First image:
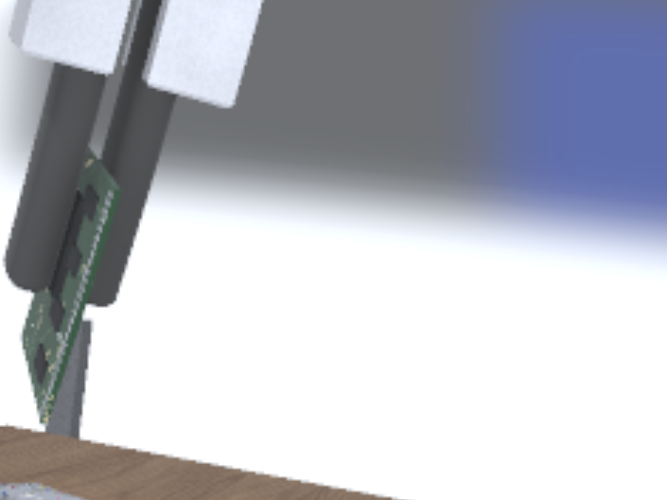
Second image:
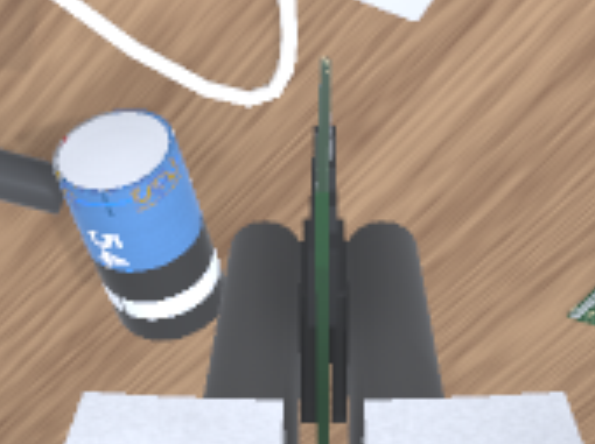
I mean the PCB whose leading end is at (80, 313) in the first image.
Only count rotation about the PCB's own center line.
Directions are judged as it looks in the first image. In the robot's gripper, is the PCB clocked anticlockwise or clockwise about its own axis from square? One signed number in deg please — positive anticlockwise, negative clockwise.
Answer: 0
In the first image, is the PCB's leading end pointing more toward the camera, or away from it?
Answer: Toward
